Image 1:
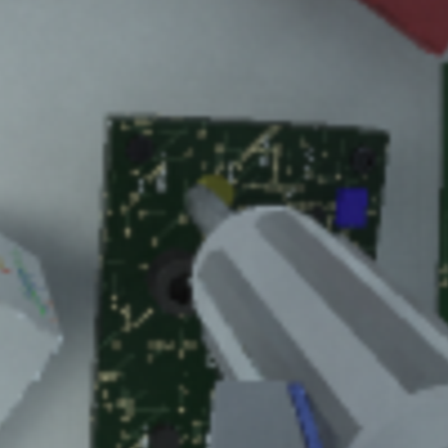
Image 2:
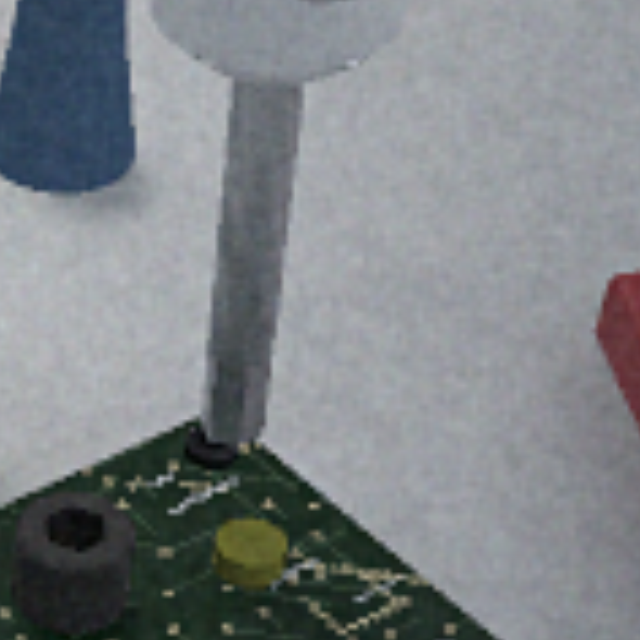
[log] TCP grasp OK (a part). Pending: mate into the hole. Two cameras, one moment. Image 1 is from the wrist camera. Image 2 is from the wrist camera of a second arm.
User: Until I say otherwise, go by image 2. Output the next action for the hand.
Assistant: Tilt the part's back end 2 degrees right, pivoting on its leading end. Shift the part 13.2 mm left and 11.8 mm closer to the camera. Then guide it straight in.

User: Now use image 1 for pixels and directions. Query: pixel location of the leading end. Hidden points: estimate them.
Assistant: (199, 200)

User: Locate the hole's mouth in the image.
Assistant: (183, 288)

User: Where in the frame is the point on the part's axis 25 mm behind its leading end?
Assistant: (231, 238)

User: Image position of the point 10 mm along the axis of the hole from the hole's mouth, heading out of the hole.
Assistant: (195, 304)

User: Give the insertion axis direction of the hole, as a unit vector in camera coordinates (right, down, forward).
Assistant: [-0.16, -0.34, 0.93]

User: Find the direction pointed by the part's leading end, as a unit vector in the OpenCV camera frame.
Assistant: [-0.14, -0.37, 0.92]

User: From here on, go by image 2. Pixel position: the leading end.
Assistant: (231, 429)

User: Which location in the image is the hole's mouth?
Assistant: (76, 528)

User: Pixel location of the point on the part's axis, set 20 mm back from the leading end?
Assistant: (249, 259)

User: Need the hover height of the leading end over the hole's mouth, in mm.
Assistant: 4.3

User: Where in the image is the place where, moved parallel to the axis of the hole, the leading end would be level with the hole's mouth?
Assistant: (226, 464)

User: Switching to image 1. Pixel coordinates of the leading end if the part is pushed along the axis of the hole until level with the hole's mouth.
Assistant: (194, 195)
